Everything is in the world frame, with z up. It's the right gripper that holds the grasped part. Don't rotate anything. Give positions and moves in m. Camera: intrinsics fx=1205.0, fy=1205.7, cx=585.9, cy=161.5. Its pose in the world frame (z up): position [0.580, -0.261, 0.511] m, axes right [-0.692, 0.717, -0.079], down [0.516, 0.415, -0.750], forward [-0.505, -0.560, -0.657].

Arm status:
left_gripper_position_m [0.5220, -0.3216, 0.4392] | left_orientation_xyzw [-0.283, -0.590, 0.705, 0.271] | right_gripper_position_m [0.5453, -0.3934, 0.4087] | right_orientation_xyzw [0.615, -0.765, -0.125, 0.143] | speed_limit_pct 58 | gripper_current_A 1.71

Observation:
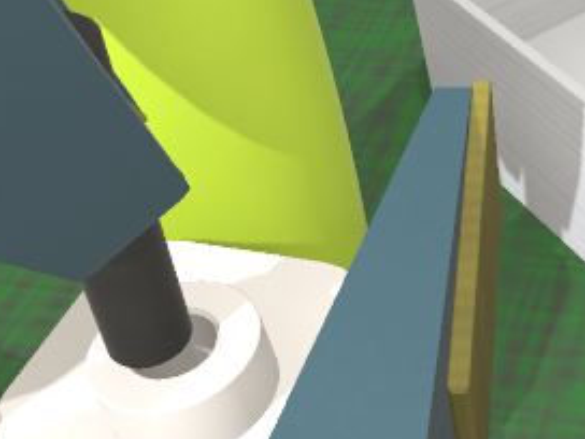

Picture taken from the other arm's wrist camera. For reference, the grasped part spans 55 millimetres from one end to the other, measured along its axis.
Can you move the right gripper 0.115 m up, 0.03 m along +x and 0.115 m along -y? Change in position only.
[0.0300, -0.1150, 0.1150]
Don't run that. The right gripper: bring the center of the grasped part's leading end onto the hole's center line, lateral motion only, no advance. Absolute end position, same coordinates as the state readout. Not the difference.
[0.5432, -0.3909, 0.4087]
